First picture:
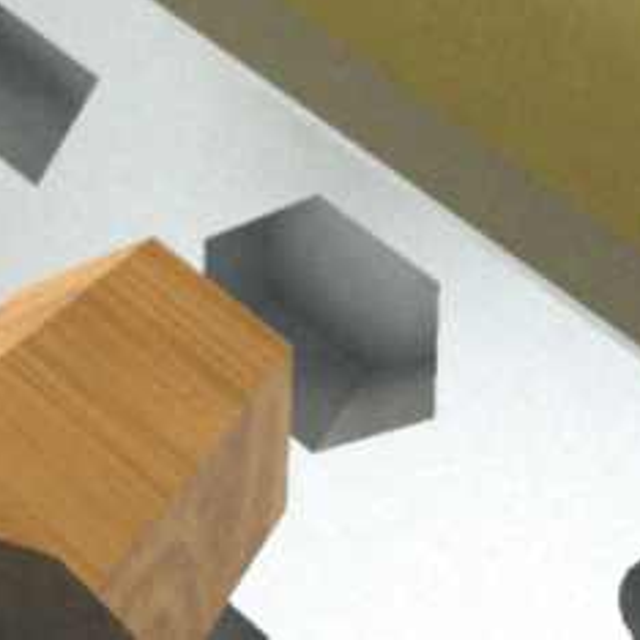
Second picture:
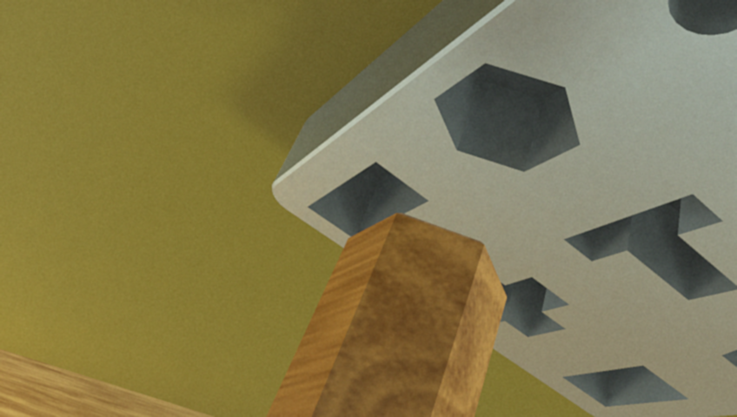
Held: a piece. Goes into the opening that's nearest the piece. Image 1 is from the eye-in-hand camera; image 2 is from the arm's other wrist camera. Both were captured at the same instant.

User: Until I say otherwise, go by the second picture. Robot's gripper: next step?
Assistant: Shift the piece 6.7 mm right and 5.2 mm closer to the camera. Then guide it straight in.
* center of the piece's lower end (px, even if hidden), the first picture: (154, 389)
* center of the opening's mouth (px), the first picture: (315, 325)
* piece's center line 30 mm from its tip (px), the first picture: (23, 525)
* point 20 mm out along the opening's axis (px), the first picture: (261, 391)
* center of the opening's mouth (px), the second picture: (506, 121)
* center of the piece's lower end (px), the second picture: (428, 262)
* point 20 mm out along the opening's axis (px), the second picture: (485, 189)
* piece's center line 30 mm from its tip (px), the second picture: (378, 399)
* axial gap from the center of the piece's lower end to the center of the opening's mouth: 37.8 mm
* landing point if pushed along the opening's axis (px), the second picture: (472, 128)
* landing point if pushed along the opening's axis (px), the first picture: (273, 267)
